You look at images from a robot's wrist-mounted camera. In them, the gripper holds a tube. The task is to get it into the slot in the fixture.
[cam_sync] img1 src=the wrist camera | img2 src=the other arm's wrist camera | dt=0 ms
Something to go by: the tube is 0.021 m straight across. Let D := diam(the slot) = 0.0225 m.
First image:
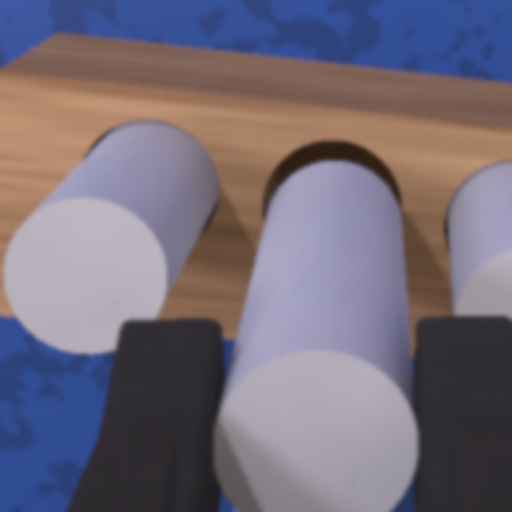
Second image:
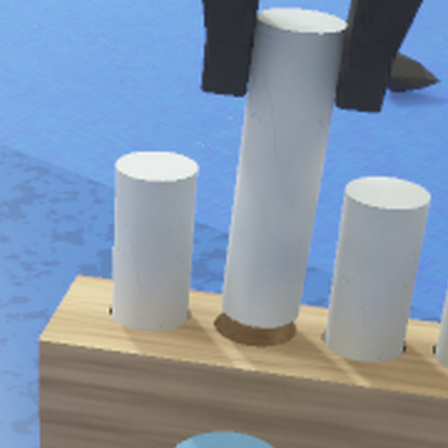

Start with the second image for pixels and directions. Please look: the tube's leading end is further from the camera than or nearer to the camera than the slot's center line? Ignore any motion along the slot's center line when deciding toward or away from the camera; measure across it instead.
nearer

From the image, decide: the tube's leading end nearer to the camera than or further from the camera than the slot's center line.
nearer

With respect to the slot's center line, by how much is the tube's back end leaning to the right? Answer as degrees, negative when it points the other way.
2

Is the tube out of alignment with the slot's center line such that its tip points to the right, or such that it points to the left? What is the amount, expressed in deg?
left, 2°

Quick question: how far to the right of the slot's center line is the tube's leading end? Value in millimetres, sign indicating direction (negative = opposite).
0.7

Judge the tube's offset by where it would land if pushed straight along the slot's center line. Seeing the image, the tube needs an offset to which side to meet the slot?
The left
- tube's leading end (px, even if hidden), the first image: (334,224)
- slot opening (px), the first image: (332,207)
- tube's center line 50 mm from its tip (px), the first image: (324,347)
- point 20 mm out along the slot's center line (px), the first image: (323,246)
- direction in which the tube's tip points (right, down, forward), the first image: [-0.07, -0.15, 0.99]
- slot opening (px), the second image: (255,326)
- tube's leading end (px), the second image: (259,311)
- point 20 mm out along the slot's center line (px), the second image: (262,259)
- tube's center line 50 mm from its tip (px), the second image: (285,131)
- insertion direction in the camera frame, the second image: [-0.04, 0.85, 0.53]
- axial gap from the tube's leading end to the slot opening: 5.3 mm
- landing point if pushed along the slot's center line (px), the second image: (257,328)
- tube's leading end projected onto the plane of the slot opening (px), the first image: (336,215)
